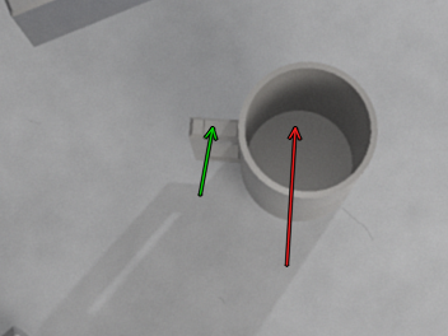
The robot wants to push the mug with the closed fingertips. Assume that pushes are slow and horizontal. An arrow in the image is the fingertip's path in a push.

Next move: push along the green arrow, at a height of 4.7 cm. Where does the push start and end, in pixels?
From (200, 194) to (212, 128)

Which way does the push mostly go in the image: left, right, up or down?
up

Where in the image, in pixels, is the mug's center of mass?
(291, 149)

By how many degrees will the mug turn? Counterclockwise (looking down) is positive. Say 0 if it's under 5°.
-33
